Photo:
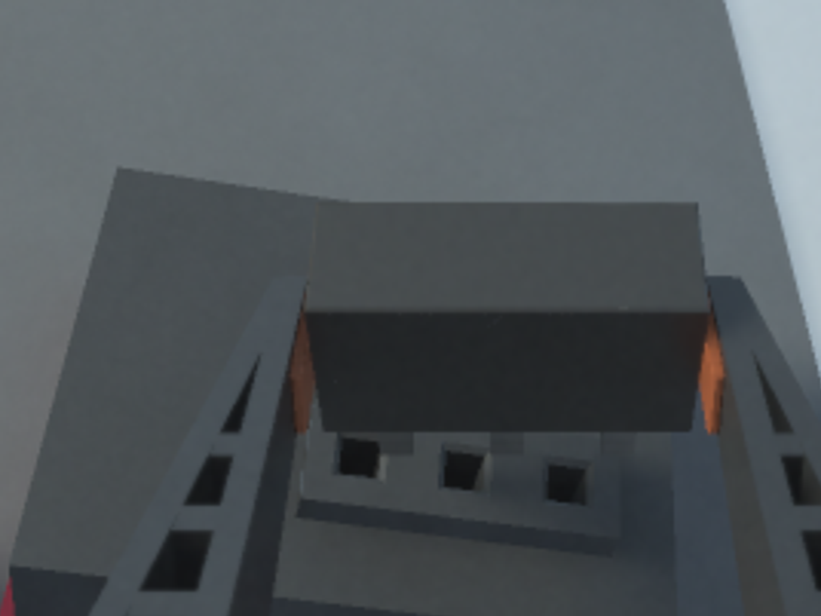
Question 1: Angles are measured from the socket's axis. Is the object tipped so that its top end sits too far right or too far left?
left
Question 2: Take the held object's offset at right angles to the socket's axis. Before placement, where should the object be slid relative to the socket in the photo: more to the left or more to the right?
It should be slid more to the left.
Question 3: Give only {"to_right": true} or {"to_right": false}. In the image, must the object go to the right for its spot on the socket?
{"to_right": false}
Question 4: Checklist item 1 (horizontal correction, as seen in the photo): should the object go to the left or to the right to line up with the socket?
Left
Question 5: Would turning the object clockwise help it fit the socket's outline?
Yes.
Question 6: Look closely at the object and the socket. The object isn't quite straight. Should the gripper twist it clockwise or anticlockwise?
clockwise
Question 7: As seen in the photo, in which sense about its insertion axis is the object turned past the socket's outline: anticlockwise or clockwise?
anticlockwise
